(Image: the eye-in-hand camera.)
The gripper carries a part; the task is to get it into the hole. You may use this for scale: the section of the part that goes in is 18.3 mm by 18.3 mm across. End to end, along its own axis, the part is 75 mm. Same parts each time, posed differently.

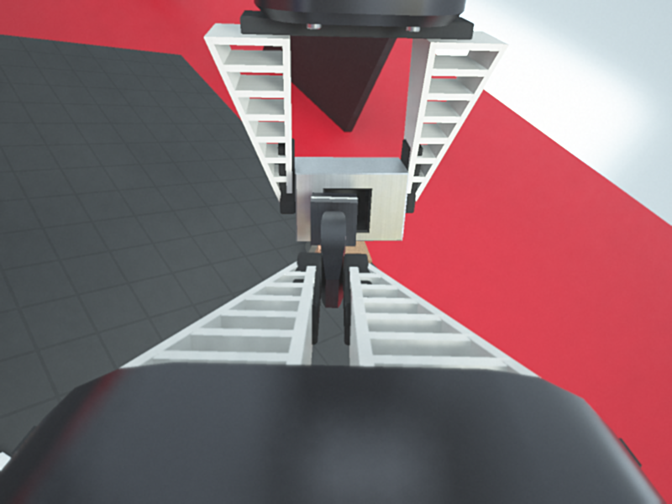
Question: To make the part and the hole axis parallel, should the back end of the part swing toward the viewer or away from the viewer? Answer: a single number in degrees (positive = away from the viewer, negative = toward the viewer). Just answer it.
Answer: 6.8
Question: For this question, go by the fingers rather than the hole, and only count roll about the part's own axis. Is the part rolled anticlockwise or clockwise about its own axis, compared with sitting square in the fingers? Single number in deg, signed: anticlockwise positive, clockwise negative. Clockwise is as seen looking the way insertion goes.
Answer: 0.0
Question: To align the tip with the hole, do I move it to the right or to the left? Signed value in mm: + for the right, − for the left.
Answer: 6
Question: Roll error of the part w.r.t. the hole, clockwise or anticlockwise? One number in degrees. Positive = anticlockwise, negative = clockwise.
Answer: 0.0
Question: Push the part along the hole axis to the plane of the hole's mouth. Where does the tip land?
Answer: [333, 210]

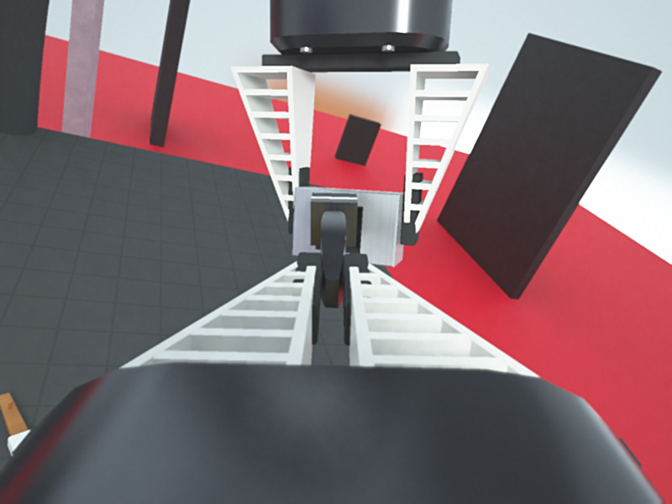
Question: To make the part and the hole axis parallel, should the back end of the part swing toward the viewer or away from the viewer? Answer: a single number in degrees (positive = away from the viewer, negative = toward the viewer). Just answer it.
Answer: 13.3
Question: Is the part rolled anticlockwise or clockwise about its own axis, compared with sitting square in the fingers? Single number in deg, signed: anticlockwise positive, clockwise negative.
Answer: 0.0
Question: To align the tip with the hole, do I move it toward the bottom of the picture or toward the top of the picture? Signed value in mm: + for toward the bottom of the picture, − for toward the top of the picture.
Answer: 7
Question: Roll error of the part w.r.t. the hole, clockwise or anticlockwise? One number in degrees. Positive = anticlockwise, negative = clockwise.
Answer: 0.0
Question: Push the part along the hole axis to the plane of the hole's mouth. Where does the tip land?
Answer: [339, 212]

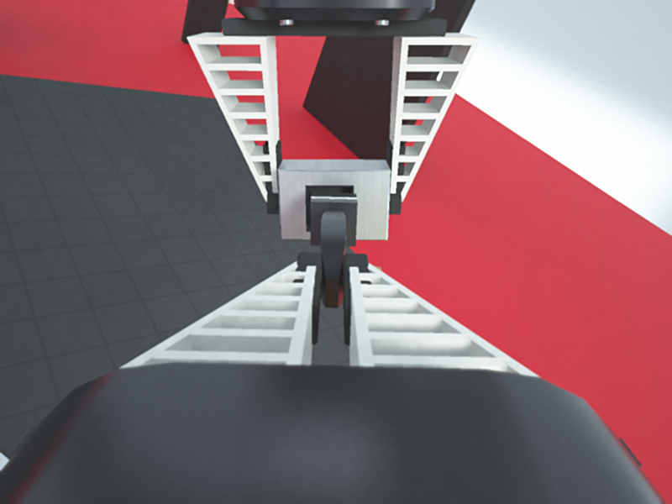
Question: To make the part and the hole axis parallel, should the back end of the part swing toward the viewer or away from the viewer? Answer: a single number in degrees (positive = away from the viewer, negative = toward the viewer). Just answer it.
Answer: 0.0
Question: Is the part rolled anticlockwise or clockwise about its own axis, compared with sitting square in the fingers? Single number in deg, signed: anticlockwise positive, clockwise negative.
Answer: 0.0
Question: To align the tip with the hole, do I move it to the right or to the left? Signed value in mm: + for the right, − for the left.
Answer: -2
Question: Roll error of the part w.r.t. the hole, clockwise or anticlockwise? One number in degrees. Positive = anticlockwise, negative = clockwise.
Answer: -1.2
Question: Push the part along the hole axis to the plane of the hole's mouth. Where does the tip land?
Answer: [333, 209]
